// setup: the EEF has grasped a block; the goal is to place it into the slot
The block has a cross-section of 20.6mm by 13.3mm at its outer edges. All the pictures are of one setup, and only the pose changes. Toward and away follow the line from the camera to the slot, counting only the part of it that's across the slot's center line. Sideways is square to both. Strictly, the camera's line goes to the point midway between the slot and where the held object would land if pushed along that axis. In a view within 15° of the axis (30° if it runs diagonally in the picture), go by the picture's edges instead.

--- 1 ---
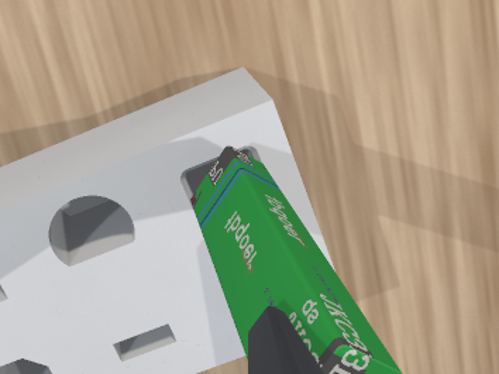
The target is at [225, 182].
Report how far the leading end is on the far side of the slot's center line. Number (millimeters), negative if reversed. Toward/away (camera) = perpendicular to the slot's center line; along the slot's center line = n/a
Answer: -4.8
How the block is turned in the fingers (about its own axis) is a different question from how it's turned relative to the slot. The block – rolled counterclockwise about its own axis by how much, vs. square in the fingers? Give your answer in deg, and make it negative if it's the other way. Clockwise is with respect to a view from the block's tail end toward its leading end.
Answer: 0
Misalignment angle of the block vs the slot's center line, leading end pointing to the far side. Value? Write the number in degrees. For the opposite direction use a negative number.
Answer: 0
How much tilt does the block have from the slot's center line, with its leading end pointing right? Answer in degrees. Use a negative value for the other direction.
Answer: 0

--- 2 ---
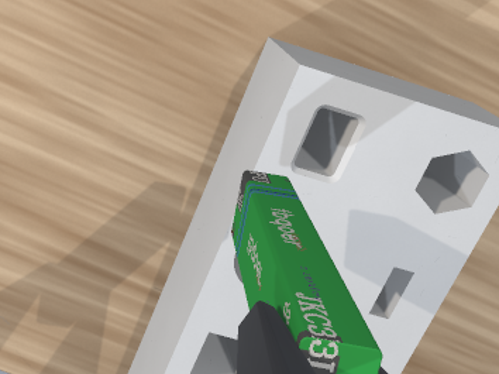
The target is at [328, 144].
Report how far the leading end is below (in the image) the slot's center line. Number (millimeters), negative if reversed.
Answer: 9.5
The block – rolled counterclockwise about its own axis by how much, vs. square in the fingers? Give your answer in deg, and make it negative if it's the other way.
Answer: 22
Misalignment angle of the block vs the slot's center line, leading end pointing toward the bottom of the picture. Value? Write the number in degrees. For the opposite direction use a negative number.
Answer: 6
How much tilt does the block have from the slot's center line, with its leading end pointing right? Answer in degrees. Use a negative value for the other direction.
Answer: 7

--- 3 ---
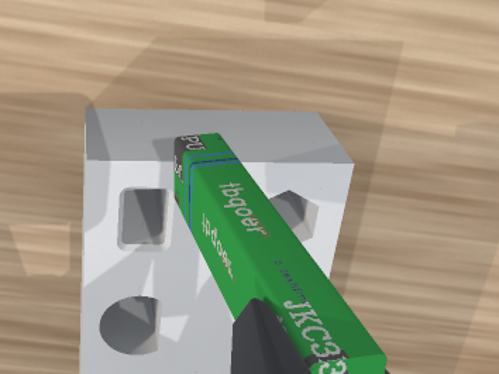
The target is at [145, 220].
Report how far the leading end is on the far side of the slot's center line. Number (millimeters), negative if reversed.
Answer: -23.6
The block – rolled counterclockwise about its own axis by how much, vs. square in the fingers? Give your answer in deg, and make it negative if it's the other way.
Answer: 32
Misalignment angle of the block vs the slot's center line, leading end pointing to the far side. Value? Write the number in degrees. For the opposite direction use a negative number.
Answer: 1
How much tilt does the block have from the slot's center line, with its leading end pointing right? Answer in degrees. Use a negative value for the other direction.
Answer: -7

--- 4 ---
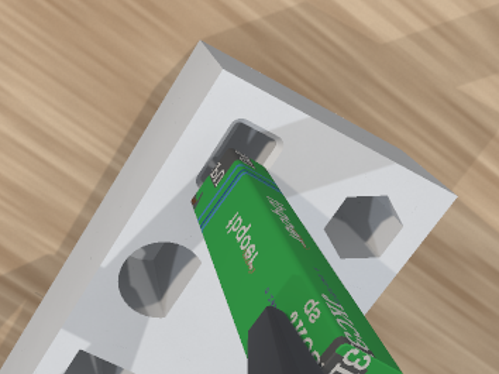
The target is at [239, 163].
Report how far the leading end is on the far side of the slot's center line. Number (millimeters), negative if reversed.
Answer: 3.3
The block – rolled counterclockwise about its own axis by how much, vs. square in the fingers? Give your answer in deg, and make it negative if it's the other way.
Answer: -2
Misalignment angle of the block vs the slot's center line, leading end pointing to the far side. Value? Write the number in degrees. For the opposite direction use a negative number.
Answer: 1

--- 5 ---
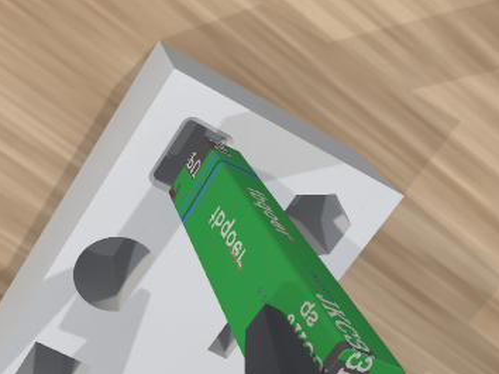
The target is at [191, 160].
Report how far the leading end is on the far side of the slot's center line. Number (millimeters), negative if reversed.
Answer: 1.6
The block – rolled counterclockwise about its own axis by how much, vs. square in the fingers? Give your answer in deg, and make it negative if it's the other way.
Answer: 2
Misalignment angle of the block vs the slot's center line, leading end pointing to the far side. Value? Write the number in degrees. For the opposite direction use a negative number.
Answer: -4
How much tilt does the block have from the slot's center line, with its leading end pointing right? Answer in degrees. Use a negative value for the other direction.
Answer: -3

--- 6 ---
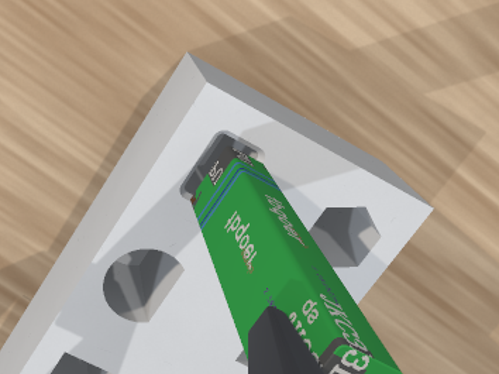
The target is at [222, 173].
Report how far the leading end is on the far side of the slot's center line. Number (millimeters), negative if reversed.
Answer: 0.0
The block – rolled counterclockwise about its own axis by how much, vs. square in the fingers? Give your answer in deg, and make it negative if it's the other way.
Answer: 0
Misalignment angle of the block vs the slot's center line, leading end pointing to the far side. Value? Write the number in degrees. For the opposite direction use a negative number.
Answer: 0
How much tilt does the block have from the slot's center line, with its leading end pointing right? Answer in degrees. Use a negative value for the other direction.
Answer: 0

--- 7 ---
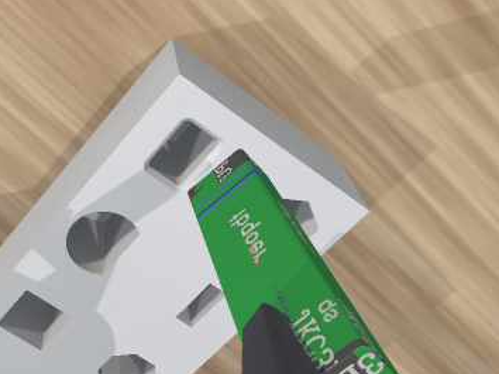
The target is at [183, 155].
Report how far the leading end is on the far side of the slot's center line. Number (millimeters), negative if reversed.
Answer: -2.9
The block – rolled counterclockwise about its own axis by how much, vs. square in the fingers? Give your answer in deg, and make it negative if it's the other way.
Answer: -17
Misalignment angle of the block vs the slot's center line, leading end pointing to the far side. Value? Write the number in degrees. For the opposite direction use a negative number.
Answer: 5
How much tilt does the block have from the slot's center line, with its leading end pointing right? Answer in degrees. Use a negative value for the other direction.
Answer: -5

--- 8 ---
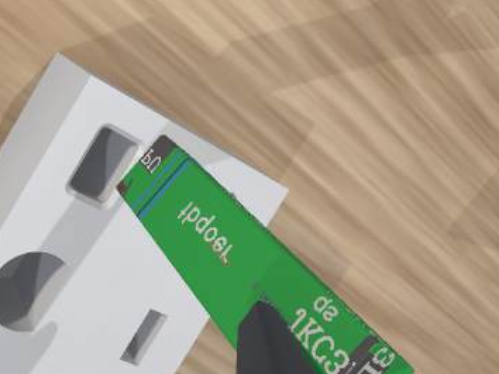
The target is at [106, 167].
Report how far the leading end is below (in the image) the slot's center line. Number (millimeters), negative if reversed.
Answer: -2.9
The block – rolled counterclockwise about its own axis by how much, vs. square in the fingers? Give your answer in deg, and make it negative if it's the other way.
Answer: -12
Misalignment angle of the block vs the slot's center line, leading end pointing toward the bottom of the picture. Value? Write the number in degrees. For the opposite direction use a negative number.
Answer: -6
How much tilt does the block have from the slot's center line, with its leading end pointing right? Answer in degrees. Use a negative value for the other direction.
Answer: 0
